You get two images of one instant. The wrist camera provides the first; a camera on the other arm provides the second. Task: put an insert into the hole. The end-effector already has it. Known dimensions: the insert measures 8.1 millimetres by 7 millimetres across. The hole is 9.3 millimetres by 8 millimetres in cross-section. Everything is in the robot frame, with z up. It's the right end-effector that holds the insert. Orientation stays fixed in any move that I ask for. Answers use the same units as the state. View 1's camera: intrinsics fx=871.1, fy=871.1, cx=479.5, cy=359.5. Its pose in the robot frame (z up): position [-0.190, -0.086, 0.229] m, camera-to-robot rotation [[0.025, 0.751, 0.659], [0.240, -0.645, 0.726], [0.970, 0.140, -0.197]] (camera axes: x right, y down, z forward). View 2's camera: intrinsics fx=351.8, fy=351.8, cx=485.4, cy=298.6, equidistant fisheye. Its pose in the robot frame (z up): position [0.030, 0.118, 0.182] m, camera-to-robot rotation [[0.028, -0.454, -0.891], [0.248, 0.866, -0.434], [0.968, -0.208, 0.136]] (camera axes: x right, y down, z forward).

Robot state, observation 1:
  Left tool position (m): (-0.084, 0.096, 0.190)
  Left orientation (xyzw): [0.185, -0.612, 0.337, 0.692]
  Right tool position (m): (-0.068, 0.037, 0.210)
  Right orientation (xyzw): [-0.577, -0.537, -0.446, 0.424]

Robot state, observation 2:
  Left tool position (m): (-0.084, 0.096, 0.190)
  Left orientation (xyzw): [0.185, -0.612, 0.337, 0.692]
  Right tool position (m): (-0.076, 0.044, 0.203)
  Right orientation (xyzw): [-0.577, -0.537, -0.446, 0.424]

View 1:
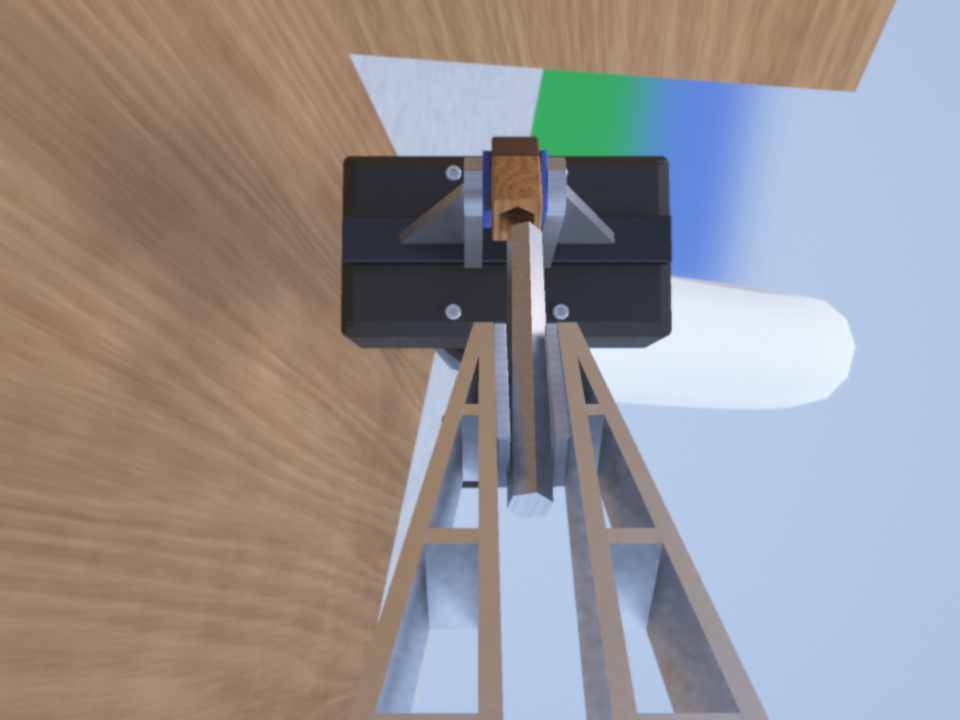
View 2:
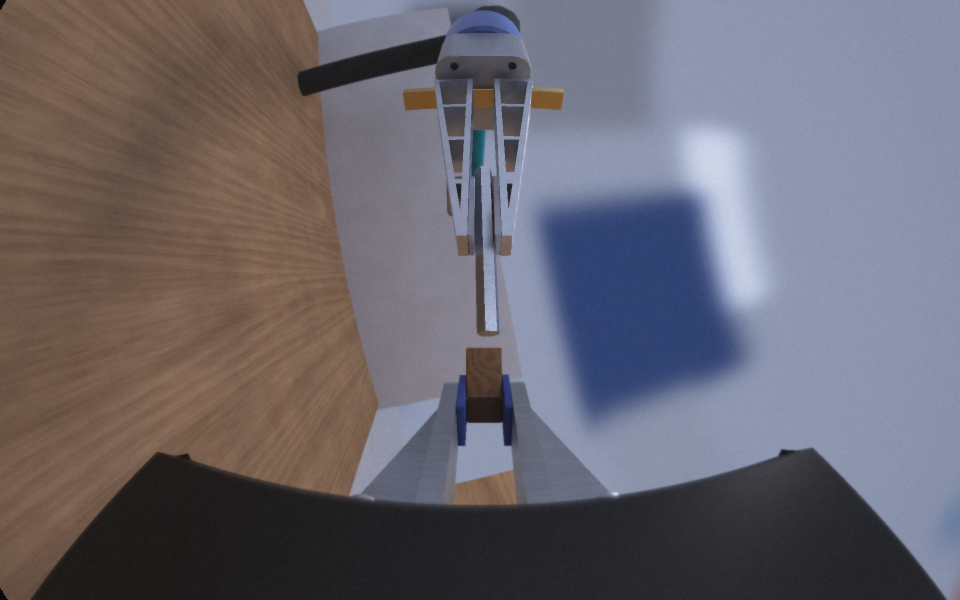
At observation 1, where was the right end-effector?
(-0.068, 0.037, 0.210)
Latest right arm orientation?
[-0.577, -0.537, -0.446, 0.424]
